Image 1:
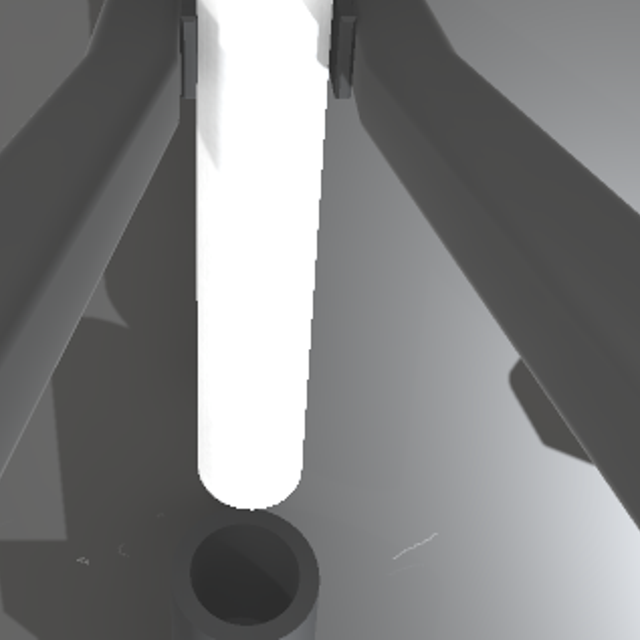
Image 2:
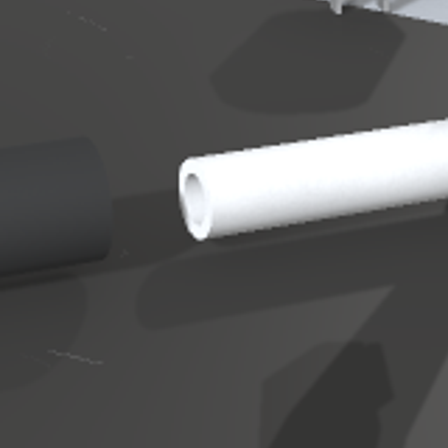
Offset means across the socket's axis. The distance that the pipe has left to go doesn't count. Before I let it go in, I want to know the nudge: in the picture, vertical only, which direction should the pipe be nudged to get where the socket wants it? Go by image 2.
Up

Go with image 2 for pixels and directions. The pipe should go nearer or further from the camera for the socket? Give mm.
Nearer, 0.9 mm.

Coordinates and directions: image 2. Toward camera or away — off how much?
0.9 mm away from the camera.
